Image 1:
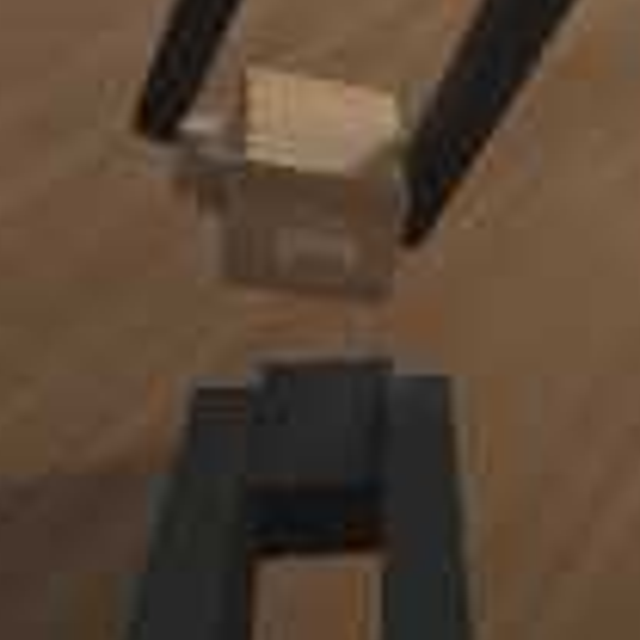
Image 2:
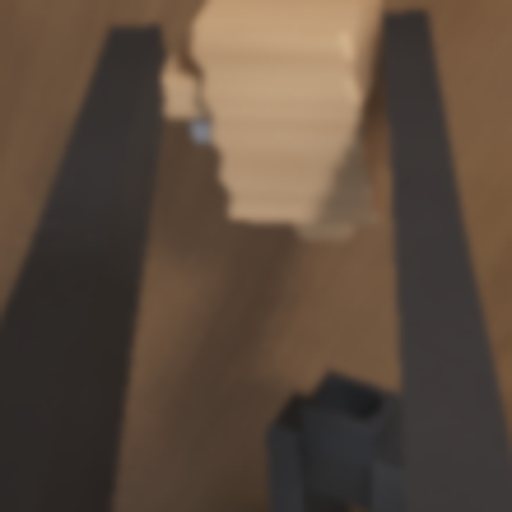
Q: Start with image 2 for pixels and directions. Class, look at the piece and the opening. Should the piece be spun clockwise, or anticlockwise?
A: clockwise
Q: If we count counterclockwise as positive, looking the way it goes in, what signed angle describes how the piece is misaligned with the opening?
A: 16°
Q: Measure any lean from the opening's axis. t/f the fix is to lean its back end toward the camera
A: true
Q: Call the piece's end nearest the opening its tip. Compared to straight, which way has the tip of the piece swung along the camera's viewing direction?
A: Toward the camera
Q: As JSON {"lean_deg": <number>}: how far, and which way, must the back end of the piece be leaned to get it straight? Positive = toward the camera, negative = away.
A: {"lean_deg": 3}
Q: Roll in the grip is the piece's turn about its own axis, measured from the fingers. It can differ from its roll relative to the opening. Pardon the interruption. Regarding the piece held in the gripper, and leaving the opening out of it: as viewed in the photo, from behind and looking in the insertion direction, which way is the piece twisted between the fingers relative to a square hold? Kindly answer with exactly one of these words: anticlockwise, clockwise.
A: clockwise
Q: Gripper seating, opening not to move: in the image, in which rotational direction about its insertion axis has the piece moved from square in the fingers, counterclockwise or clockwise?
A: Clockwise
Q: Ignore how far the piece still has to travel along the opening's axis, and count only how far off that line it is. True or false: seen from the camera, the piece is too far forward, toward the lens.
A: False
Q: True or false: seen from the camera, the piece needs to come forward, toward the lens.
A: True
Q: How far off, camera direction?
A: 5.4 mm too far from the camera.
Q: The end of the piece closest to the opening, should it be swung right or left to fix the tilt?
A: It should be swung left.
